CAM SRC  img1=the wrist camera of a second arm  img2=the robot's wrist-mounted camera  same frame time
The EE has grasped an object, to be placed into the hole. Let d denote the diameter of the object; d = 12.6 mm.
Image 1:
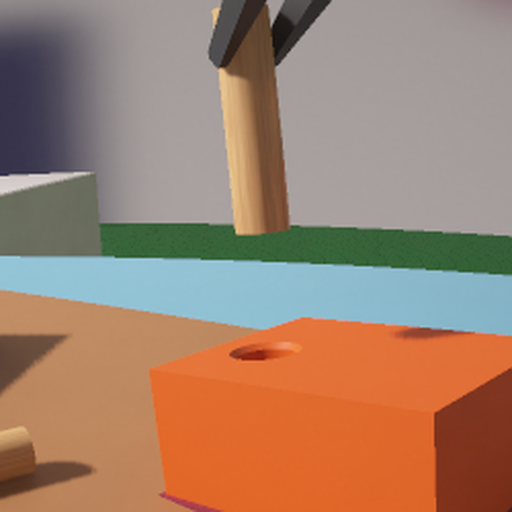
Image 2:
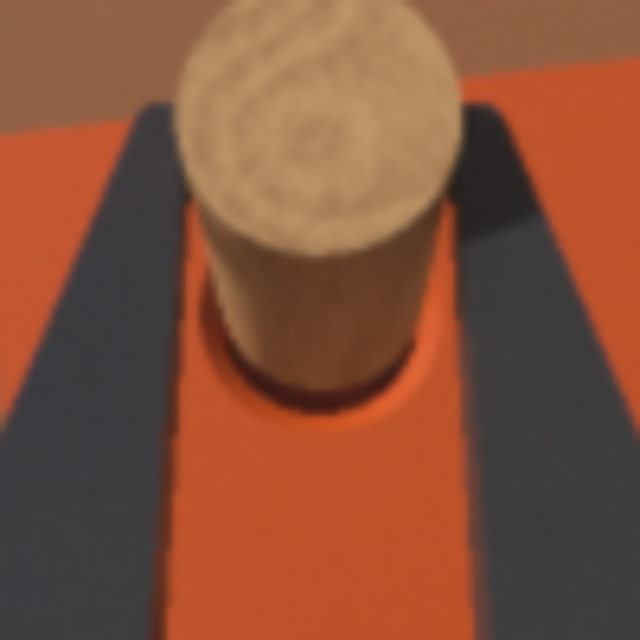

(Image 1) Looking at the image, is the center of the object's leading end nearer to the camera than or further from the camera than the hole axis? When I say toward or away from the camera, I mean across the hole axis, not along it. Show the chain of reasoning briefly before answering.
Leading end at (262, 230), hole at (265, 350)
Gap along the axis ≈ 28.7 mm
Pushed straight in, it lands at (274, 352)
Its miss has a component of 2.2 px nearer to the camera
Scale that way ≈ 1.0 px/mm
Offset = 2.2 / 1.0 = 2.2 mm
Answer: Nearer
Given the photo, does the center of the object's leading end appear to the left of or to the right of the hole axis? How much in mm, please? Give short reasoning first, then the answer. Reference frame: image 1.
Leading end at (262, 230), hole at (265, 350)
Gap along the axis ≈ 28.7 mm
Pushed straight in, it lands at (274, 352)
Its miss has a component of 9.0 px to the right
Scale that way ≈ 4.23 px/mm
Offset = 9.0 / 4.23 = 2.1 mm
Answer: Right, 2.1 mm
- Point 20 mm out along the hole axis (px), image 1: (257, 267)
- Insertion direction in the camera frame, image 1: [0.11, 0.95, 0.30]
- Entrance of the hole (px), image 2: (320, 312)
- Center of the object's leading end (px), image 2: (322, 288)
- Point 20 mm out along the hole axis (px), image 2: (320, 263)
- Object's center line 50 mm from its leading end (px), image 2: (318, 120)
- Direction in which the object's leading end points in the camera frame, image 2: [0.00, 0.20, 0.98]
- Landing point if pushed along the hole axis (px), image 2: (322, 354)
